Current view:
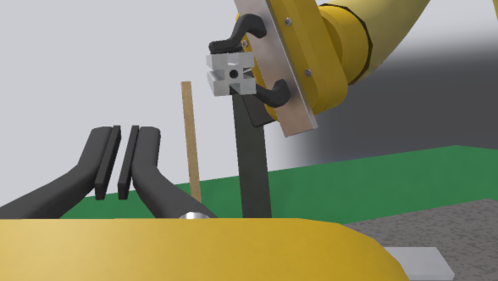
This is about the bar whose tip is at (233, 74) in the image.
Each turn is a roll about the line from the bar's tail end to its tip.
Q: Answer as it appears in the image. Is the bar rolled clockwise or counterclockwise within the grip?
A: Clockwise

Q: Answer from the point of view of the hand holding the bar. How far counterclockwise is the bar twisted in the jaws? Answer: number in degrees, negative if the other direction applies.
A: 16
